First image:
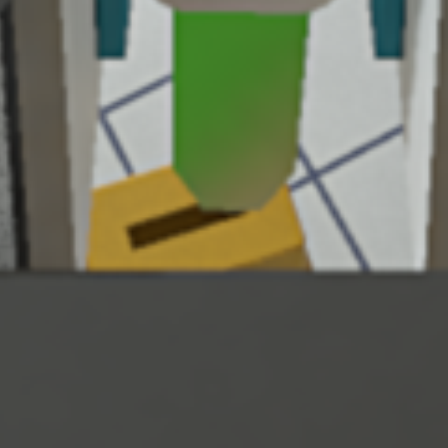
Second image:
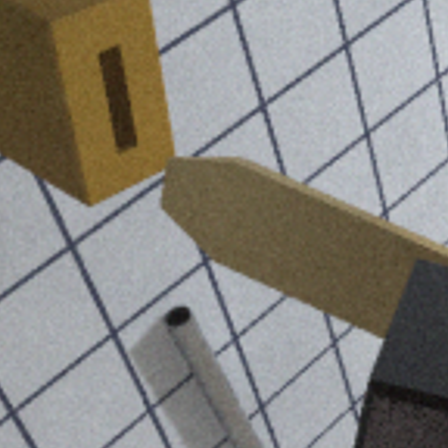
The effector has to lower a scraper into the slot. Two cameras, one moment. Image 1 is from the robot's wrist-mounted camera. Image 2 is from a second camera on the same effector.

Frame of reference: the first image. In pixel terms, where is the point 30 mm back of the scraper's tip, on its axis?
[240, 22]

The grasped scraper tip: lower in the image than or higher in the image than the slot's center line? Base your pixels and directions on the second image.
lower

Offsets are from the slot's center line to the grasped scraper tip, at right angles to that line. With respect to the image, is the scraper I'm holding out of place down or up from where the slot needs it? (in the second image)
down

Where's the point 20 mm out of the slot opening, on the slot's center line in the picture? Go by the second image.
[246, 170]

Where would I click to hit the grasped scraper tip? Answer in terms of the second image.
[166, 182]

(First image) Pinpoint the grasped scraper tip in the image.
[232, 205]

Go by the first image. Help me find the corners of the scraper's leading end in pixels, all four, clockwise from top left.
[203, 200], [261, 201], [261, 210], [203, 209]

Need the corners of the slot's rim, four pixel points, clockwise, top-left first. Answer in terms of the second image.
[97, 53], [119, 44], [138, 145], [117, 155]

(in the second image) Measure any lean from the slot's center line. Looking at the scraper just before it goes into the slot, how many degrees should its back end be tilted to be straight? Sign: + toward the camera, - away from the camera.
+13°

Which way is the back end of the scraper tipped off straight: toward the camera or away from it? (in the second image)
The back end is tipped away from the camera.

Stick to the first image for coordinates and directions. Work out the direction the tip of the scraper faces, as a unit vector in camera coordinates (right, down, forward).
[-0.03, 0.70, 0.71]

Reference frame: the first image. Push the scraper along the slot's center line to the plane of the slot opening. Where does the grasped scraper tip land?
[234, 235]

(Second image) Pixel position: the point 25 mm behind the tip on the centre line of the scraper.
[369, 273]

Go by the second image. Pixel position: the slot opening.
[118, 100]

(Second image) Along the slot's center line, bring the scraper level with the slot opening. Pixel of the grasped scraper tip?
[101, 145]

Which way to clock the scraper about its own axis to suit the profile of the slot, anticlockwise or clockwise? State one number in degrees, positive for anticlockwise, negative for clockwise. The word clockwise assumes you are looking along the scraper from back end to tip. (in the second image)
18

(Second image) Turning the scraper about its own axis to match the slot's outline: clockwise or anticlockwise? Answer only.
anticlockwise

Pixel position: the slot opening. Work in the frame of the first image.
[186, 220]
